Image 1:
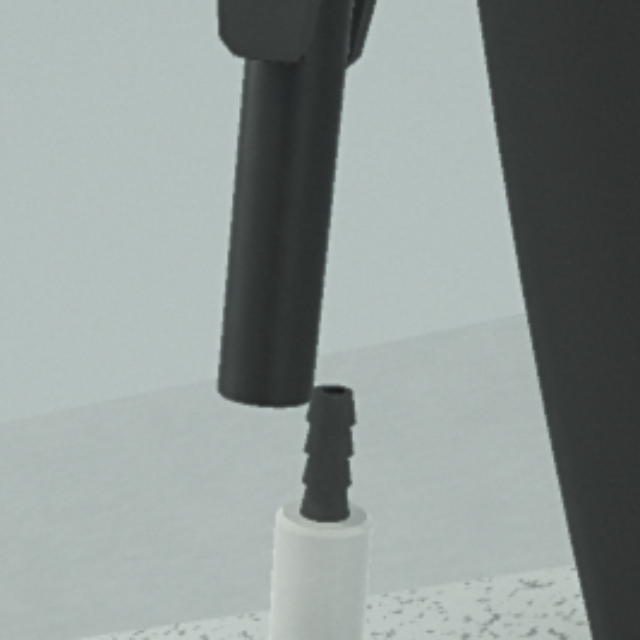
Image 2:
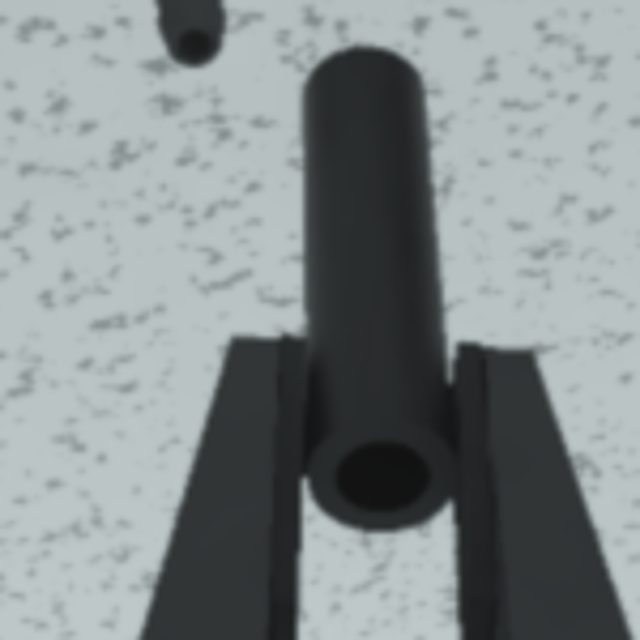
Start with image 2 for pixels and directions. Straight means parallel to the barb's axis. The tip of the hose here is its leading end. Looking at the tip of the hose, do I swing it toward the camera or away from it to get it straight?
Toward
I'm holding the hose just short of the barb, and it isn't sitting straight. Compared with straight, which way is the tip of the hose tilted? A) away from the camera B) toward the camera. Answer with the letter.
A
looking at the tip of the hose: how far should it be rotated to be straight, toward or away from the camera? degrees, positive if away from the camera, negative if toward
-1.5°
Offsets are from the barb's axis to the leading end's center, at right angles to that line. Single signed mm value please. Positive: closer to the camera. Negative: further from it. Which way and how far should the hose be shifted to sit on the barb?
4.6
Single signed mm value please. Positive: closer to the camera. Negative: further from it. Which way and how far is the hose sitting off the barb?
-4.6
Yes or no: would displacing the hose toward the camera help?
Yes
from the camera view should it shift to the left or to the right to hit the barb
to the left
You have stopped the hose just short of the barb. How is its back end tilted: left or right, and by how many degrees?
Left, 4.9°
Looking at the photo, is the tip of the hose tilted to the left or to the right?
To the right.
